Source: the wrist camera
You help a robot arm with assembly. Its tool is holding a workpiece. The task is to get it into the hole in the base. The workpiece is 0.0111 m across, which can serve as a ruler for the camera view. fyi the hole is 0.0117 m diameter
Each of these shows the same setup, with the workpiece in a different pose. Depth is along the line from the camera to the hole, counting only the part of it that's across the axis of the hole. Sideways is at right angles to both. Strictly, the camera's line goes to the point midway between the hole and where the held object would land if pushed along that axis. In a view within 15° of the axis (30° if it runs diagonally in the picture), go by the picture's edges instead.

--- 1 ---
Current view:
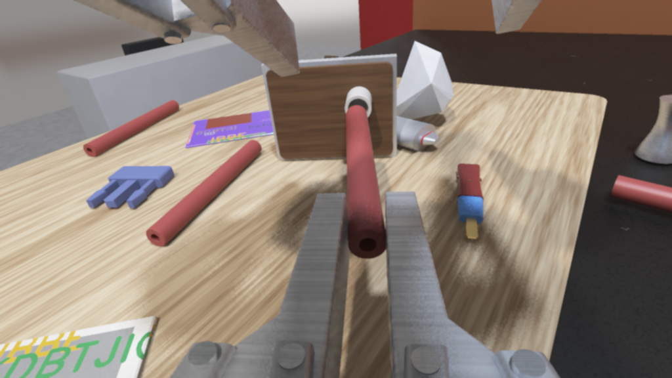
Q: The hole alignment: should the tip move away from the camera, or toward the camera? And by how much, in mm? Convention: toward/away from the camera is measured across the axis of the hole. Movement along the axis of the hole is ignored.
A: away, 2.4 mm
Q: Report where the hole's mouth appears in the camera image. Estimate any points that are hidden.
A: (358, 108)
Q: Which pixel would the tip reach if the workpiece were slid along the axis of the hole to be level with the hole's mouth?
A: (357, 104)

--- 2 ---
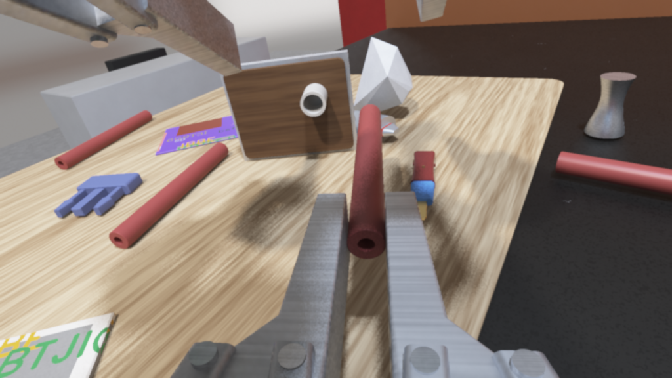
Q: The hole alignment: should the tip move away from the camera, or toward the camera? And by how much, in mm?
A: away, 6.3 mm
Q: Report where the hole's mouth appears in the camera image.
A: (312, 104)
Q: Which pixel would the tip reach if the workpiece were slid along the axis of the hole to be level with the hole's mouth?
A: (368, 99)

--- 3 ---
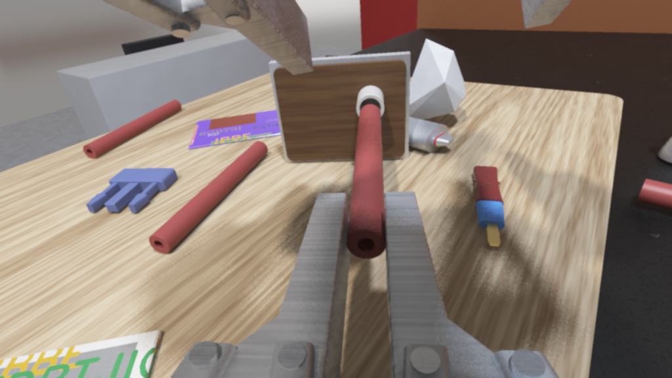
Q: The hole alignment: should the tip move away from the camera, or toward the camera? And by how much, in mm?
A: 0.0 mm
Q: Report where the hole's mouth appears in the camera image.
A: (370, 108)
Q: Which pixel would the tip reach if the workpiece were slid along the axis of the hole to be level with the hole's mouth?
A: (370, 108)

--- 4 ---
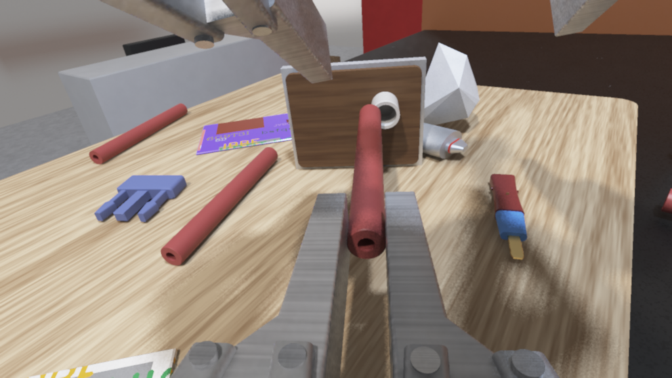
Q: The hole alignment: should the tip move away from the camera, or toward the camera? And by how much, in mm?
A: away, 2.2 mm
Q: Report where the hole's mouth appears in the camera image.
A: (385, 115)
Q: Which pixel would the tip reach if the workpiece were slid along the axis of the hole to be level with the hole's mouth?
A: (370, 112)

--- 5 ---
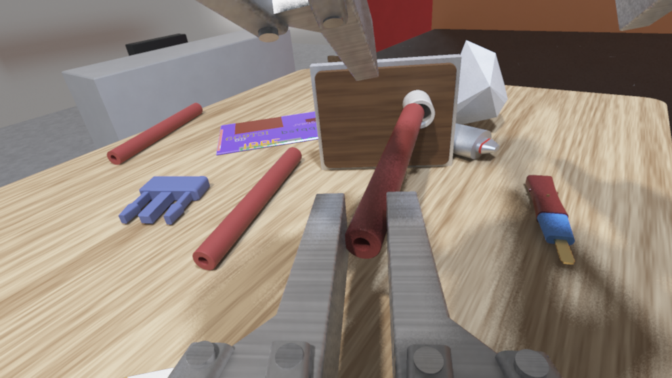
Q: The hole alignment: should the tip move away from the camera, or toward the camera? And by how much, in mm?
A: away, 2.3 mm
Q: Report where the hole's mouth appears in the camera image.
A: (419, 114)
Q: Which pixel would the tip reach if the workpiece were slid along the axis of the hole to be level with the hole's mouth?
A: (412, 112)

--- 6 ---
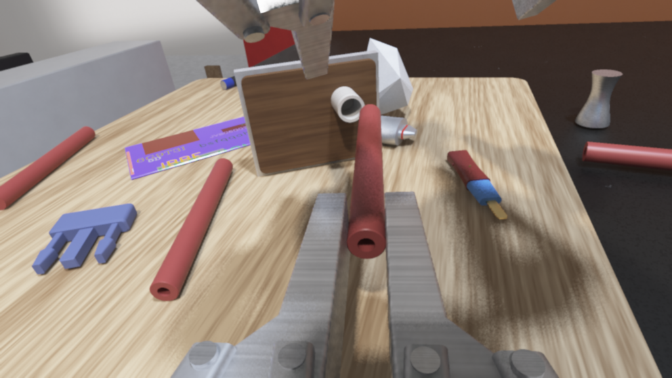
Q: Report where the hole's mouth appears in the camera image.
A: (351, 109)
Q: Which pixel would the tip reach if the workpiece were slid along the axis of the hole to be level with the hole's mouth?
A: (364, 108)

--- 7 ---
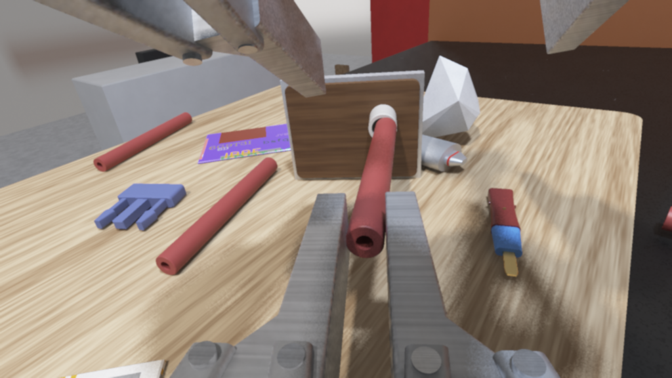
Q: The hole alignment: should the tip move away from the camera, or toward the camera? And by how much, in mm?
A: away, 0.7 mm
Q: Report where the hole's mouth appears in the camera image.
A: (382, 128)
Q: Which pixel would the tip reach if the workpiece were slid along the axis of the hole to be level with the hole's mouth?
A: (386, 126)

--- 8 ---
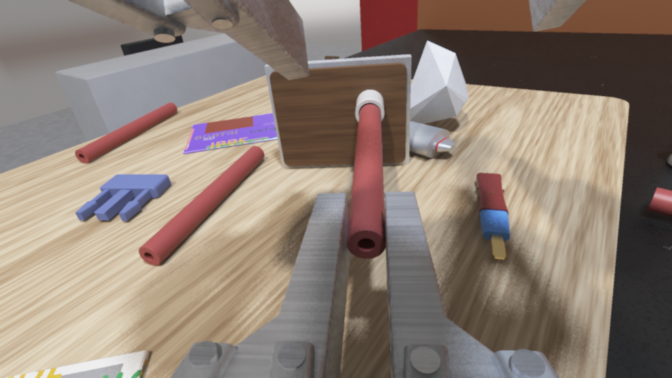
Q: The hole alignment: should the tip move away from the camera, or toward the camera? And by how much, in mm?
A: toward, 0.2 mm
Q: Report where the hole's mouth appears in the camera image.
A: (369, 113)
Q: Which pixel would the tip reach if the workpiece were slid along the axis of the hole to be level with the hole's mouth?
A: (370, 114)
